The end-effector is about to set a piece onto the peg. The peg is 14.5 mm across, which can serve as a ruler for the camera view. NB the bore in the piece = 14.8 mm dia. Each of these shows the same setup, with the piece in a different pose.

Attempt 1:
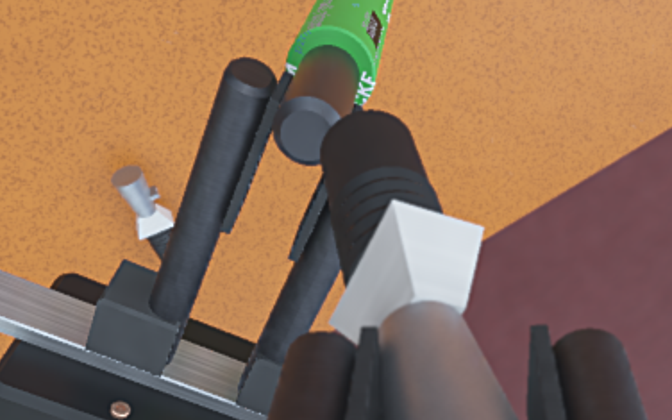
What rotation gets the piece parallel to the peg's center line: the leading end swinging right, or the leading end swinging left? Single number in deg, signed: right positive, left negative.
15
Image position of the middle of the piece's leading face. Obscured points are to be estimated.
(367, 152)
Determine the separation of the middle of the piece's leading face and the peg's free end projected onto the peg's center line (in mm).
3.6 mm

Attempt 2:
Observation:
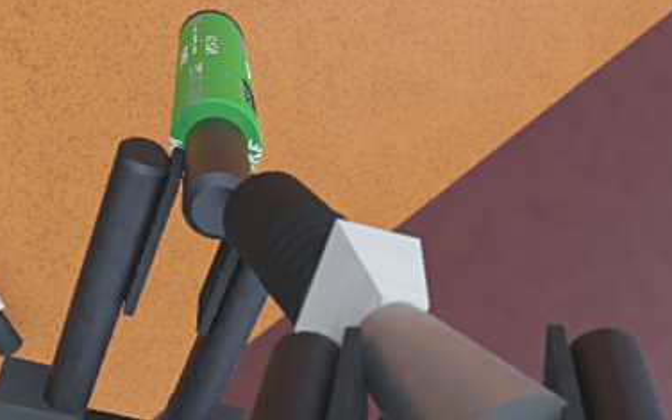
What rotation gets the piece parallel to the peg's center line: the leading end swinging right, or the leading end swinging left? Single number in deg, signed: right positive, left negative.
17
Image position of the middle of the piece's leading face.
(268, 215)
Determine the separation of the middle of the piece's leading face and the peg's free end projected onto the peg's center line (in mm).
2.7 mm

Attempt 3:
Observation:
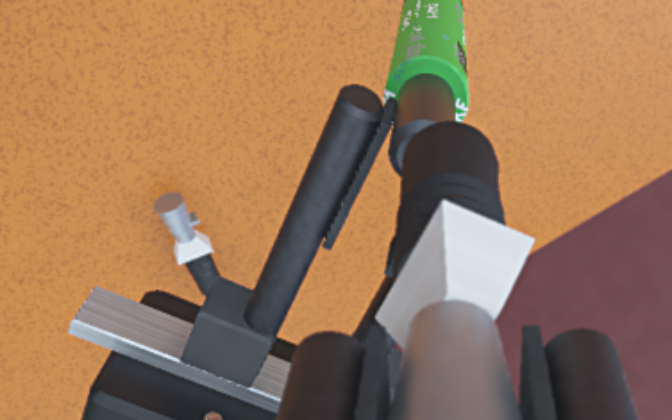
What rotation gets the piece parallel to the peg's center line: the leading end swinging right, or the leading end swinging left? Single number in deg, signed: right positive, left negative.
1
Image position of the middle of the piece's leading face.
(449, 163)
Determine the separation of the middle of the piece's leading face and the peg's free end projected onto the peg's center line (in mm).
10.7 mm
